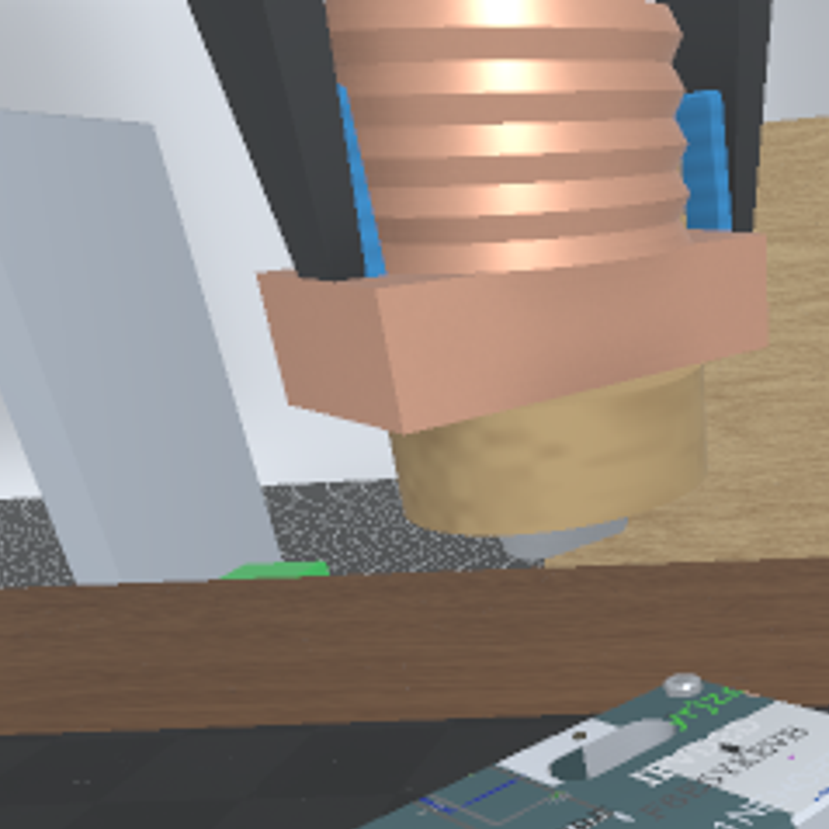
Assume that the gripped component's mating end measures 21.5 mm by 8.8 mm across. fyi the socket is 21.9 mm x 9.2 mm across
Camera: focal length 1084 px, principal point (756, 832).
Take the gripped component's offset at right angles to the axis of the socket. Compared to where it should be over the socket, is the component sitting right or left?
left

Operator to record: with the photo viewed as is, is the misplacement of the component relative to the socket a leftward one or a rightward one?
Leftward

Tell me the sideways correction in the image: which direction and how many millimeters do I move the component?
Right, 1.5 mm

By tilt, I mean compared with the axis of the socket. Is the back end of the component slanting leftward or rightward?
It slants rightward.

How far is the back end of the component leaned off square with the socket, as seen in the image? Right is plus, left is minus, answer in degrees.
2°

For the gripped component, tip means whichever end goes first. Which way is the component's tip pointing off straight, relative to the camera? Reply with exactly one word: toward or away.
away

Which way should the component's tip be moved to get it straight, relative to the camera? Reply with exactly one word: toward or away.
toward
